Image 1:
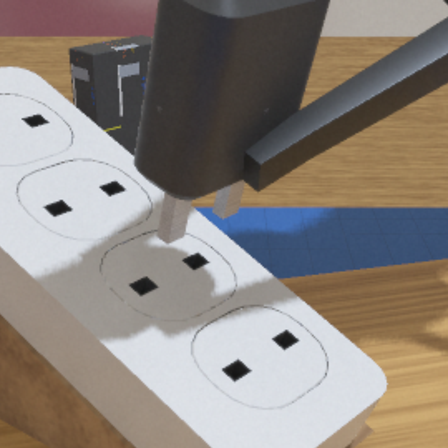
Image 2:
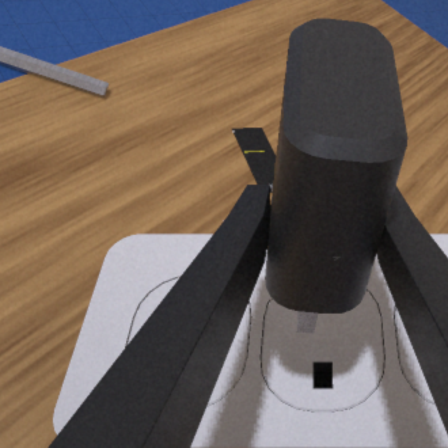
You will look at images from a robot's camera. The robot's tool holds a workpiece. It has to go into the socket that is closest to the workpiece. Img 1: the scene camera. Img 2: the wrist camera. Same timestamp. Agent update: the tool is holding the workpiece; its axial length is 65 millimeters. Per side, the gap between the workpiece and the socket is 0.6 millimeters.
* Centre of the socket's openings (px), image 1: x=170, y=273
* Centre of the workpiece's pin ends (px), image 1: x=198, y=225
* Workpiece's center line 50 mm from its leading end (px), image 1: x=238, y=42
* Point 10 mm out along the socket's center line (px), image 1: x=179, y=246
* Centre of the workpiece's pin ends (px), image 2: x=306, y=284
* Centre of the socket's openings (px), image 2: x=322, y=336
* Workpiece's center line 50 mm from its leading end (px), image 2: x=334, y=133
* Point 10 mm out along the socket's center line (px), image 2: x=322, y=315
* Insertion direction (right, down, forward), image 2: [0.00, 0.77, 0.63]
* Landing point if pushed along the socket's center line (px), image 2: x=307, y=331
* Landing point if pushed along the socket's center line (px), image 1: x=176, y=284

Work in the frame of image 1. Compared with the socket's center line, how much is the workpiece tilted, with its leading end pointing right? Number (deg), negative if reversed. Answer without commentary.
7

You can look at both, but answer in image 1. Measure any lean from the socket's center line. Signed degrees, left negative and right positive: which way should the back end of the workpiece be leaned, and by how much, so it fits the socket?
+7°

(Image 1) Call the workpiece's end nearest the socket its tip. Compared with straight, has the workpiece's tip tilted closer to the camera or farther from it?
Closer to the camera.

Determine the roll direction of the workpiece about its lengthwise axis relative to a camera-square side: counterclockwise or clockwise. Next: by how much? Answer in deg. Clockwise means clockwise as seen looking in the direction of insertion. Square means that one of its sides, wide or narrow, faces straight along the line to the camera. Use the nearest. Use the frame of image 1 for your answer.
Clockwise, 36°

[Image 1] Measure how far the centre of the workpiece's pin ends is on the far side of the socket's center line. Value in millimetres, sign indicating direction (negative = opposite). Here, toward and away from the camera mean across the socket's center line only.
-3.5

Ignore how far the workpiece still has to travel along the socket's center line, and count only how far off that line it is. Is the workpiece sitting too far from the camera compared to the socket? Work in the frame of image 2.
Yes

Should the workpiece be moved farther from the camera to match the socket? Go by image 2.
No
